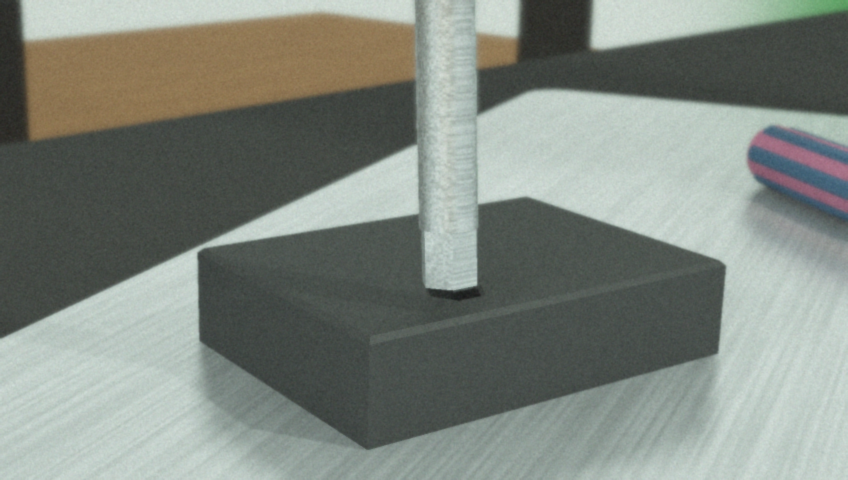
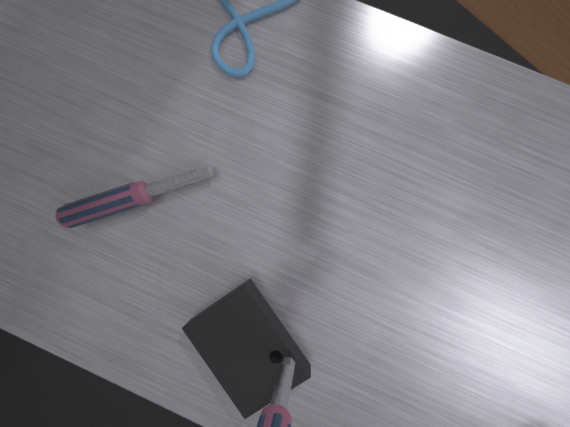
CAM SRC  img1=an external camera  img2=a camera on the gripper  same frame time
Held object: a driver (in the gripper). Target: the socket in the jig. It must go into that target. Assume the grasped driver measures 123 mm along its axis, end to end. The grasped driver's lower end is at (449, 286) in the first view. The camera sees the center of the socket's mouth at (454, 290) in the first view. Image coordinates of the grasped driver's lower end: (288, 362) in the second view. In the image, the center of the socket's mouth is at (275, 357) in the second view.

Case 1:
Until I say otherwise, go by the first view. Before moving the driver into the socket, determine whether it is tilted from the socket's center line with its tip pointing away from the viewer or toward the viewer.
Toward
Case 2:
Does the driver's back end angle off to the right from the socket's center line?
No
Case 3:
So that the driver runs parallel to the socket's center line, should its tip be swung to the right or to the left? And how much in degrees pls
3° left
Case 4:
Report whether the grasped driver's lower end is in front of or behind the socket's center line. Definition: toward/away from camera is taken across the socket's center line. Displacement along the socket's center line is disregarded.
In front
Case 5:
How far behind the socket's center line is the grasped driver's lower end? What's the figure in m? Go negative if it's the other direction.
-0.0095
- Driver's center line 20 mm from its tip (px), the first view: (447, 166)
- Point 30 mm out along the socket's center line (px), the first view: (460, 118)
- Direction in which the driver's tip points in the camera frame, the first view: [0.02, 0.98, 0.22]
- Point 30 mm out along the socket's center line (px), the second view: (270, 382)
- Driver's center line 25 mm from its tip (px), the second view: (283, 385)
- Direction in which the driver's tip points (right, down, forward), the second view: [0.14, -0.09, 0.99]
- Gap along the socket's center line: 0.0037 m
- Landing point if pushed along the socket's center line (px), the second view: (288, 359)
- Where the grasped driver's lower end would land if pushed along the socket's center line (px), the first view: (448, 307)
